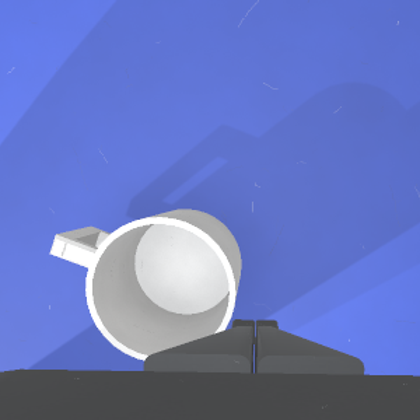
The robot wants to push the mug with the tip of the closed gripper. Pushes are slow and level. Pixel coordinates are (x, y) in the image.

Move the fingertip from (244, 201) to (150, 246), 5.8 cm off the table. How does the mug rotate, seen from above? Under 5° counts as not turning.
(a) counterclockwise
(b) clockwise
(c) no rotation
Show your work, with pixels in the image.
In the image, it goes mostly left.
The center of mass is at (169, 270). Projected to the push's height, it's at (161, 277).
The push's line passes above the center of mass.
Pushing left, above the center of mass, turns it counterclockwise.
Answer: a
